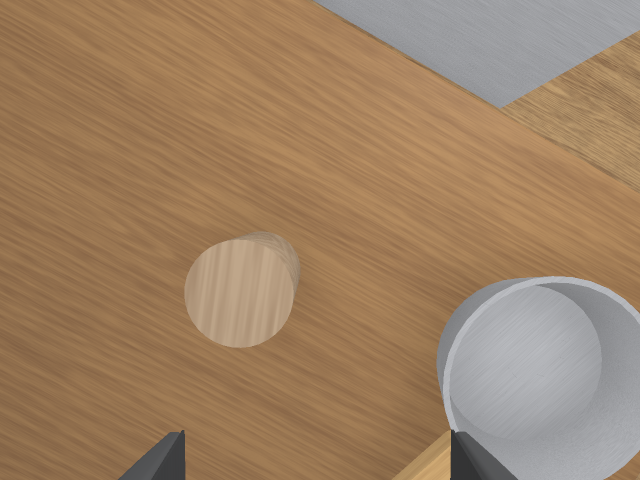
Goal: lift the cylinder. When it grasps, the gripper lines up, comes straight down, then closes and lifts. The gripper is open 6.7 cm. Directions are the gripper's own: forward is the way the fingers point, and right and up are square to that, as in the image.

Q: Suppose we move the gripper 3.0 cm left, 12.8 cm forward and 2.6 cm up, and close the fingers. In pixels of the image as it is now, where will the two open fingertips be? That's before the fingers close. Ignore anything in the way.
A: (197, 282) and (324, 282)

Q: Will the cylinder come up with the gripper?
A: Yes

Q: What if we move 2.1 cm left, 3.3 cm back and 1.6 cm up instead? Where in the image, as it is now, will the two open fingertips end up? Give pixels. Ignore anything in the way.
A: (15, 477) and (390, 476)

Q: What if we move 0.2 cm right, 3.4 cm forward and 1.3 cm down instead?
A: (222, 444) and (425, 443)
